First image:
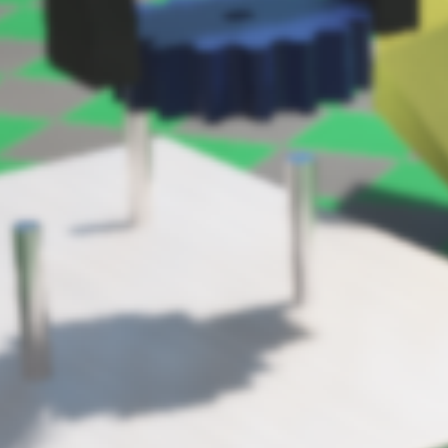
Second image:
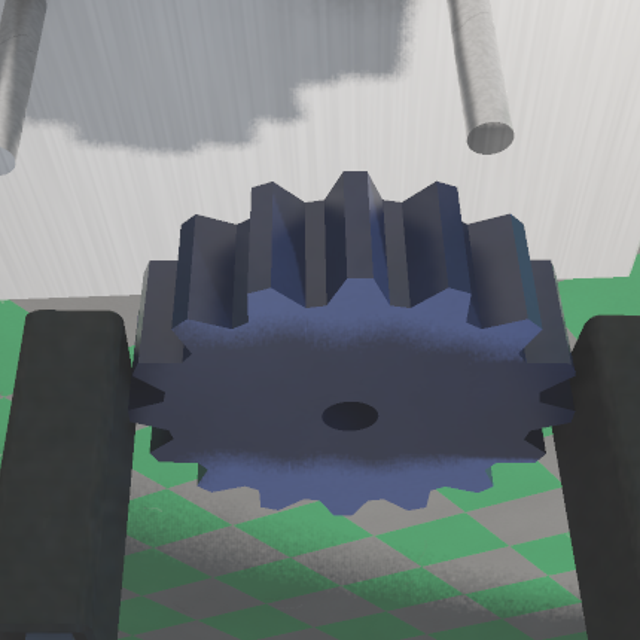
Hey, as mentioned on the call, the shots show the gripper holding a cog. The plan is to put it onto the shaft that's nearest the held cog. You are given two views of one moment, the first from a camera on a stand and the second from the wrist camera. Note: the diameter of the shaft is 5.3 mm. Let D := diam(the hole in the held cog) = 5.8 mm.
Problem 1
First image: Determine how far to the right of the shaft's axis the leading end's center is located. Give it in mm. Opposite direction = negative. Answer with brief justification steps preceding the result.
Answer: Leading end at (243, 88), shaft at (300, 157)
Gap along the axis ≈ 17.9 mm
Pushed straight on, it lands at (247, 188)
Its miss has a component of 53.9 px left
Scale that way ≈ 5.63 px/mm
Offset = 53.9 / 5.63 = 9.6 mm
So: -9.6

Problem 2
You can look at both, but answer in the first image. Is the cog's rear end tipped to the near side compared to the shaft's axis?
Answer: No

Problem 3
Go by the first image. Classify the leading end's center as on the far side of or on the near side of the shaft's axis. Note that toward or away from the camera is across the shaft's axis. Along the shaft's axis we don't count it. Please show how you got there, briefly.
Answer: The first image: leading end at (243, 88), shaft at (300, 157)
The second image: leading end at (346, 316), shaft at (490, 138)
Let g be the gap along the axis, d the offset away from the first image's camera, and s the offset to the right in the first image
s ≈ -9.6 mm
In the first image it looks 12.1 mm out along the axis: 0.95 g + 0.31 d = 12.1
In the second image it looks 16.2 mm out along the axis: 0.73 g - 0.48 d + 0.48 s = 16.2
Solving: g = 18.0 mm, d = -16.0 mm
So: Near side

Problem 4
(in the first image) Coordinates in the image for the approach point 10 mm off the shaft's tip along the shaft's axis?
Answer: (298, 103)

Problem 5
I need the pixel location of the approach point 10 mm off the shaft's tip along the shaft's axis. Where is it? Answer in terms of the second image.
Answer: (501, 206)

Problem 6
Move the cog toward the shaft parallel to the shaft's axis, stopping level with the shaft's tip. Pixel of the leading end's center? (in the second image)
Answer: (340, 192)

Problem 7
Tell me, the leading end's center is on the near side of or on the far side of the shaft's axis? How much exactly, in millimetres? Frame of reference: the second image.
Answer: 6.3 mm to the far side

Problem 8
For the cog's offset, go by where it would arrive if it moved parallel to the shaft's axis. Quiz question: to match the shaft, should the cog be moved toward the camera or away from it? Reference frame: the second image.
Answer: Toward it
